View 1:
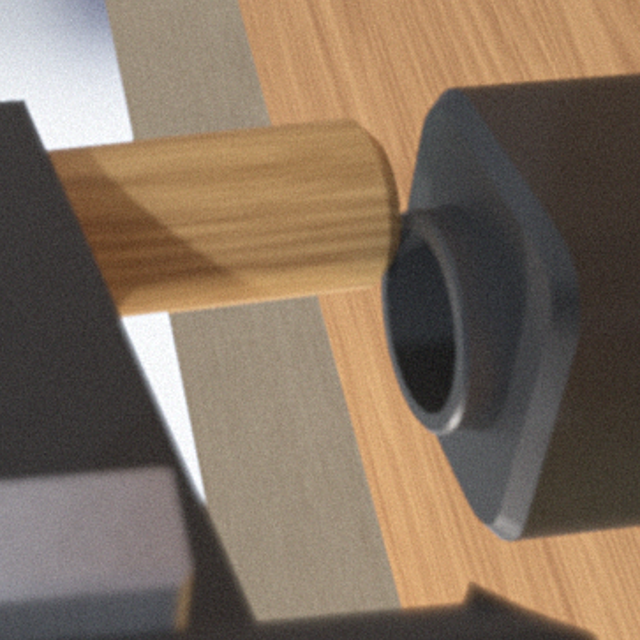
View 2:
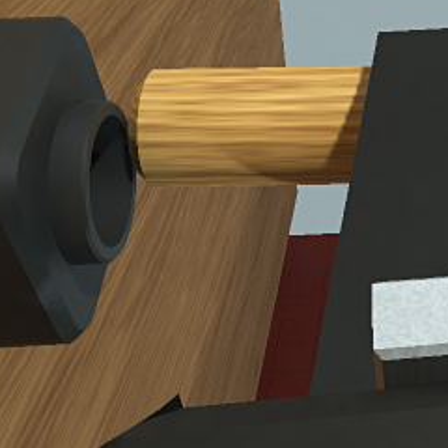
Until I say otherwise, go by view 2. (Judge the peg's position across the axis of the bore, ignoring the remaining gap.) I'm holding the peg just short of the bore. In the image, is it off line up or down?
up
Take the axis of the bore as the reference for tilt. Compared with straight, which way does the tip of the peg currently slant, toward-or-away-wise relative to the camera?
Away from the camera
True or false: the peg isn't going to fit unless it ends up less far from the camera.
True
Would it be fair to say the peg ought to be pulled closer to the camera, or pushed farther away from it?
pulled
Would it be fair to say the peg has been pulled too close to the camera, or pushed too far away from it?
pushed
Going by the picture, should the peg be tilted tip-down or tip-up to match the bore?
tip-down
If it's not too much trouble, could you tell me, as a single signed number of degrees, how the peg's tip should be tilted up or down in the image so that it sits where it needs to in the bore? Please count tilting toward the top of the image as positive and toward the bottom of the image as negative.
-2°
